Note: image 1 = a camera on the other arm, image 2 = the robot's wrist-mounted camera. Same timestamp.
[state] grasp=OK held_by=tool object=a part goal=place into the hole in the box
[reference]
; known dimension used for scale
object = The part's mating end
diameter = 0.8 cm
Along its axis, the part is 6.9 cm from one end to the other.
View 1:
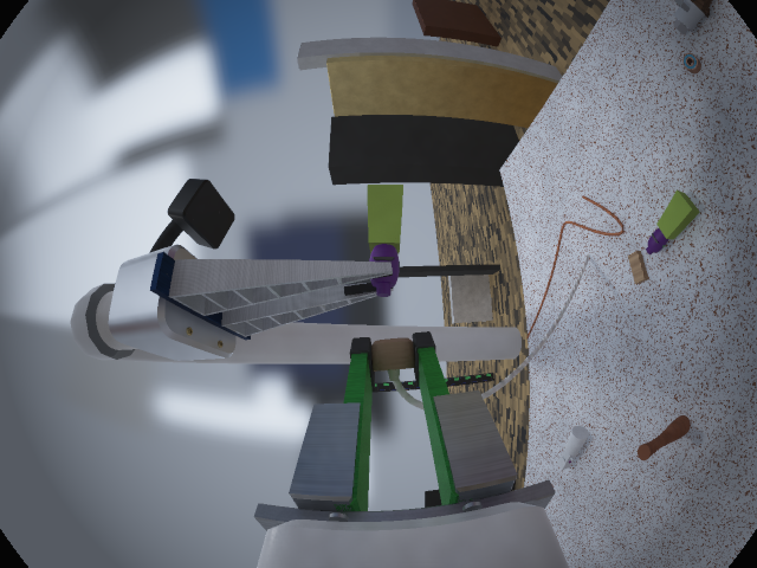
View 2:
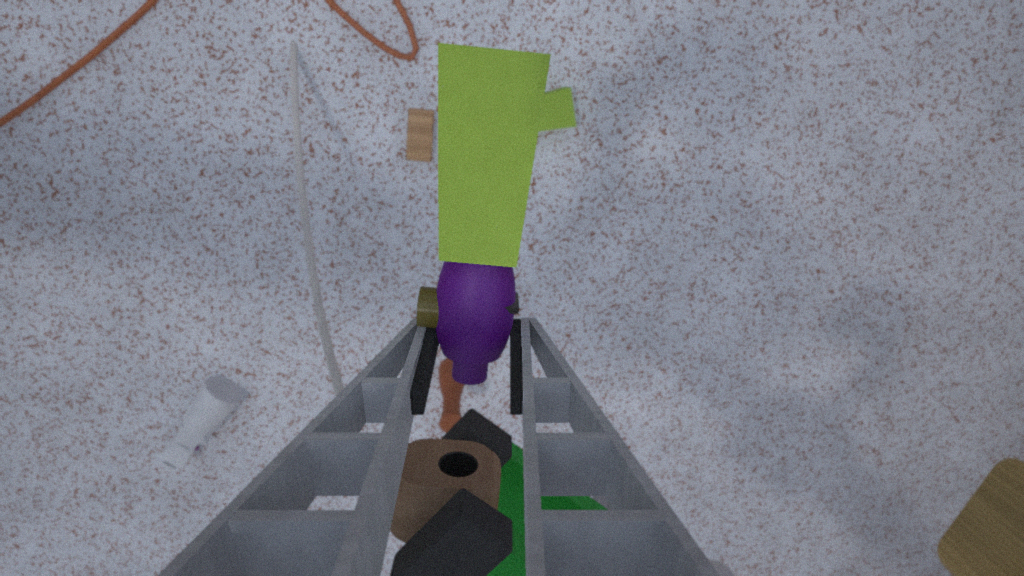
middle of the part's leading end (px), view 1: (383, 295)
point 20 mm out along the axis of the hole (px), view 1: (388, 305)
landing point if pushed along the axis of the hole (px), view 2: (462, 469)
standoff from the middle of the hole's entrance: 25.6 mm

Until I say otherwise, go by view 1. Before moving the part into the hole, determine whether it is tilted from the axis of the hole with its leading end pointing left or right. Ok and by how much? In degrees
left, 5.9 degrees

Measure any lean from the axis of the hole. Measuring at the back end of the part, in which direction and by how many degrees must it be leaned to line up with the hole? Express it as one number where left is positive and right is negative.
+5.9°

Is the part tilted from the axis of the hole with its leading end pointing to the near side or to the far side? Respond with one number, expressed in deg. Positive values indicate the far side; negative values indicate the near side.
0.2
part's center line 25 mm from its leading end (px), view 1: (384, 254)

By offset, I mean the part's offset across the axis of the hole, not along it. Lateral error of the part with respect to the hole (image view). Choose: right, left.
Left

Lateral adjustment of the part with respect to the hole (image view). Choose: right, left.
Right
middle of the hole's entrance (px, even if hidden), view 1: (391, 340)

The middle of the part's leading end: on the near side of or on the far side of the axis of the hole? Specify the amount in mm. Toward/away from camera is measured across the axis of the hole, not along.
near side, 1.1 mm
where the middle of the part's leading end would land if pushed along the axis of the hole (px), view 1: (387, 340)
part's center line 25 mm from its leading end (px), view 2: (478, 271)
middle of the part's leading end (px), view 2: (469, 377)
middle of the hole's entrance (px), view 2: (458, 463)
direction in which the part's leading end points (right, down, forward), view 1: [-0.03, 0.95, -0.30]
